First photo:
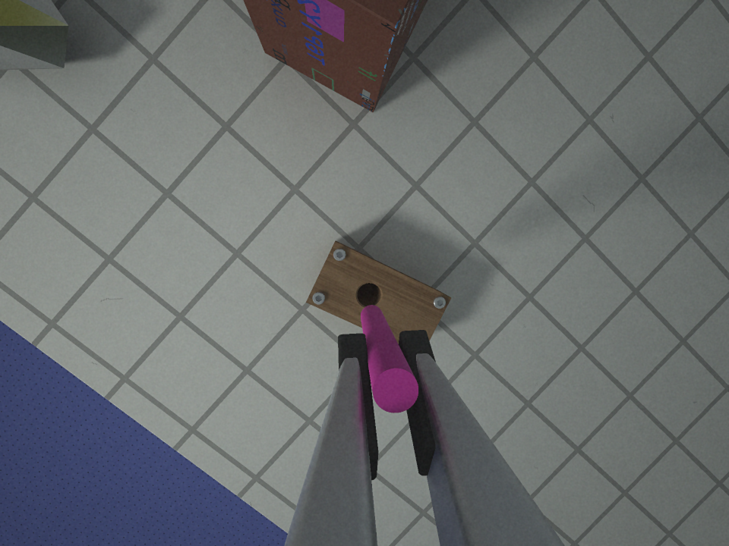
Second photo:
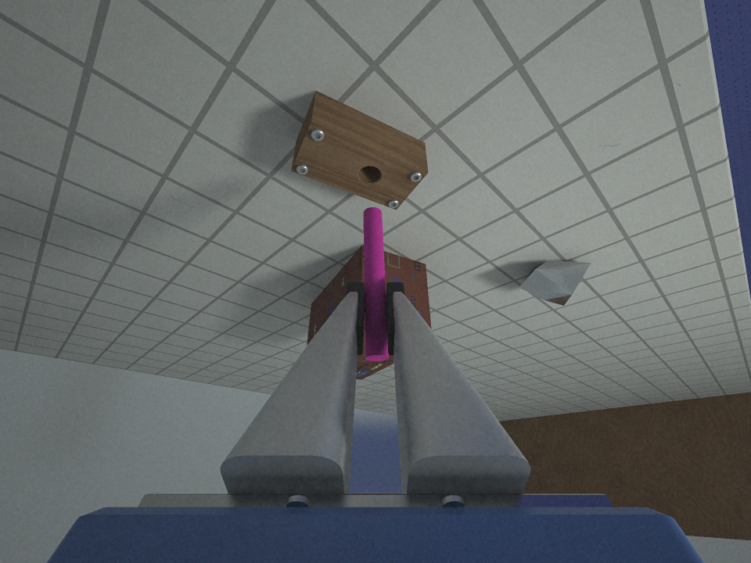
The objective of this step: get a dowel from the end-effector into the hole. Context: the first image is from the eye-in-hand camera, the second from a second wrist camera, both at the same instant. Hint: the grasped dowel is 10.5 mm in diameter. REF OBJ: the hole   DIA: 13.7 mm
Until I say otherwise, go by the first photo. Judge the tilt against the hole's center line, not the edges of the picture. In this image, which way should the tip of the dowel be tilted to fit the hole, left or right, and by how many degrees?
Left, 2 degrees
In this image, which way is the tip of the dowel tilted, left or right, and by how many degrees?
Right, 2 degrees
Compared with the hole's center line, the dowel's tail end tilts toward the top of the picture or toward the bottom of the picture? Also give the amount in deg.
2 deg up
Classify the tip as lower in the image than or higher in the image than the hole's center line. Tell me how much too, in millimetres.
4 mm lower
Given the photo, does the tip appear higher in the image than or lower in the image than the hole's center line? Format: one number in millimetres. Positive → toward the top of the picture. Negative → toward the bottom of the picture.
-4
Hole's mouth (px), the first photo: [369, 295]
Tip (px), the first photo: [371, 315]
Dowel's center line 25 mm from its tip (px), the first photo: [375, 328]
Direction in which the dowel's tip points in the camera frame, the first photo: [-0.04, -0.08, 1.00]
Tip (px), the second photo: [372, 213]
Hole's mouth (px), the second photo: [369, 175]
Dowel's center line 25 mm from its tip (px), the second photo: [373, 250]
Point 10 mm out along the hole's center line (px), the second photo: [369, 187]
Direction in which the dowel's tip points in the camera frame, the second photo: [-0.03, -0.88, 0.47]
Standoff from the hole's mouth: 34 mm
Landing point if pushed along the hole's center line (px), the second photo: [372, 170]
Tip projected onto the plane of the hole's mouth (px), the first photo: [366, 301]
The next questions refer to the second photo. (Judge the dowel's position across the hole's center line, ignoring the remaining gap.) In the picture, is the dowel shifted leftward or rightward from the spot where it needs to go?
It's shifted rightward.
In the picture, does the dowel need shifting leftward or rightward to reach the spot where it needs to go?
It needs shifting leftward.
